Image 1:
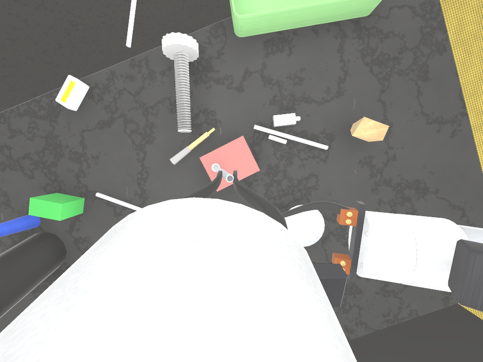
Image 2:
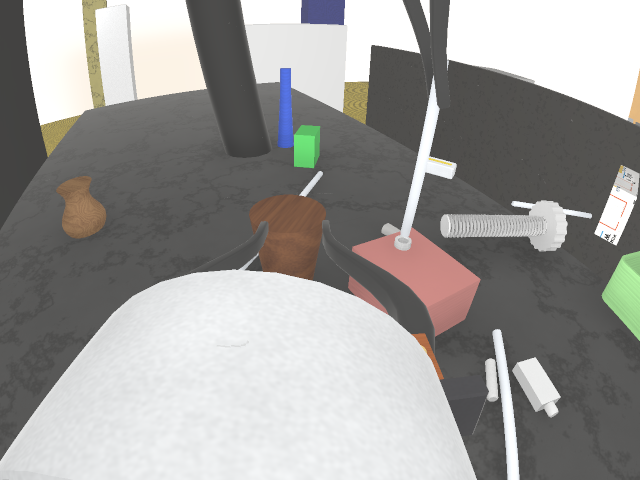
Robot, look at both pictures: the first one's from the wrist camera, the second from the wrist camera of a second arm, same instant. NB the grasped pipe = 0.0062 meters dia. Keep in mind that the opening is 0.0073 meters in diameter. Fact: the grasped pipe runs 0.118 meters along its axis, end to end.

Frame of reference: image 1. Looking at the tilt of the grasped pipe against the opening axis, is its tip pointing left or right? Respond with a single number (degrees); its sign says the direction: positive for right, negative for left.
-13

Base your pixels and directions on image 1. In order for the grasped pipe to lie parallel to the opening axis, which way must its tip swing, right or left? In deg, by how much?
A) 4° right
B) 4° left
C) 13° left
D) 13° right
D

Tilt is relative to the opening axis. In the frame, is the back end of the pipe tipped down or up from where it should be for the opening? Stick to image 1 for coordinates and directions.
down
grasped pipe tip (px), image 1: [215, 167]
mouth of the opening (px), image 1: [215, 167]
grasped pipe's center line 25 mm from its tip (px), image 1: [217, 169]
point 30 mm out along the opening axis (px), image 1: [212, 168]
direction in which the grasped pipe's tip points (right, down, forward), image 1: [-0.22, -0.14, 0.96]
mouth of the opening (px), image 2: [403, 239]
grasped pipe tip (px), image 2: [404, 234]
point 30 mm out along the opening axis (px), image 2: [410, 200]
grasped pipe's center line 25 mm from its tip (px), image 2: [411, 205]
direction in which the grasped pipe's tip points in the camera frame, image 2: [-0.01, 0.68, 0.73]
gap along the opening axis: 4.8 mm
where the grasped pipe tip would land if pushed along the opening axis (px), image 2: [403, 240]
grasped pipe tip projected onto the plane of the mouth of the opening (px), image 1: [215, 167]
